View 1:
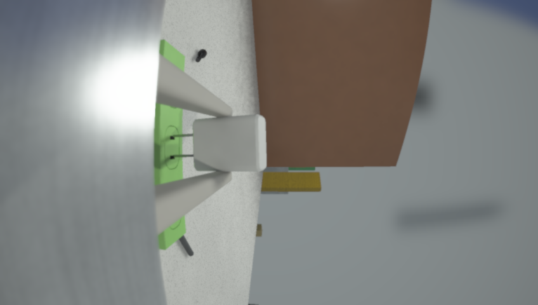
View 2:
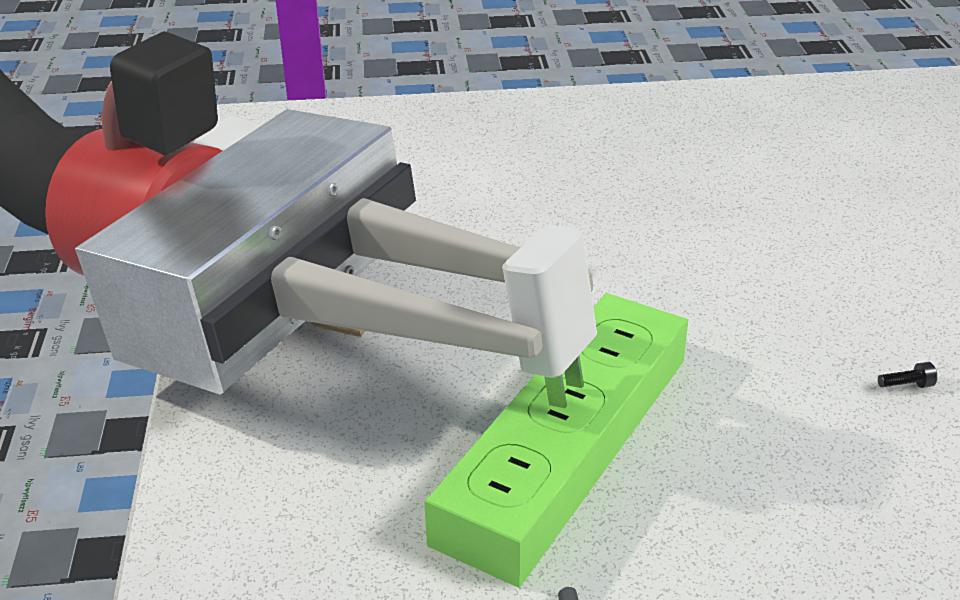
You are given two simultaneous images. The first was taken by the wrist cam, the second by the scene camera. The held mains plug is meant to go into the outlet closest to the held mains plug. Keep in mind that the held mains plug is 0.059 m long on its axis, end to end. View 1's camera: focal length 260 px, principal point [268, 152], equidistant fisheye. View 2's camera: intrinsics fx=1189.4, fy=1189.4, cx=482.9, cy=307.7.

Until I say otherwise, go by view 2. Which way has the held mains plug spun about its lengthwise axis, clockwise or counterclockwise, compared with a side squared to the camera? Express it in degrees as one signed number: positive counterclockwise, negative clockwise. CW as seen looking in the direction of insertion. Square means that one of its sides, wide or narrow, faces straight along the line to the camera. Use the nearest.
-33
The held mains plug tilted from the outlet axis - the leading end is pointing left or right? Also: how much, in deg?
Right, 10 degrees
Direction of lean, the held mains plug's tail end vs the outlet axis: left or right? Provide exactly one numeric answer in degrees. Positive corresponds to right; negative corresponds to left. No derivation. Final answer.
-10
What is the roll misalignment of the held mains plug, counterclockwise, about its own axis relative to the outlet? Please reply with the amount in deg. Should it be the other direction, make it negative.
0
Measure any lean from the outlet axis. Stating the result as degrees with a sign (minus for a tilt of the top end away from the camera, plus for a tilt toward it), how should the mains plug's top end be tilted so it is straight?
+6°
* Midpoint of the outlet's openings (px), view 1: [172, 147]
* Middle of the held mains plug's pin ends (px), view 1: [175, 146]
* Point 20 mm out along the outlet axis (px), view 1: [200, 147]
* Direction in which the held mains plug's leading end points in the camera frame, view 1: [-0.96, 0.02, 0.28]
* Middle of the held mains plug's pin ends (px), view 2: [566, 396]
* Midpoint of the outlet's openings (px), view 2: [566, 404]
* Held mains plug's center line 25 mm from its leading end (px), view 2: [557, 334]
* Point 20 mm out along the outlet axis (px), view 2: [568, 359]
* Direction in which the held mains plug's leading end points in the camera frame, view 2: [0.17, 0.86, 0.48]
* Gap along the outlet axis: 3 mm
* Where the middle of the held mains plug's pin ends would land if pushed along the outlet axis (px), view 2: [566, 402]
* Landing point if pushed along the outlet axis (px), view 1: [172, 146]
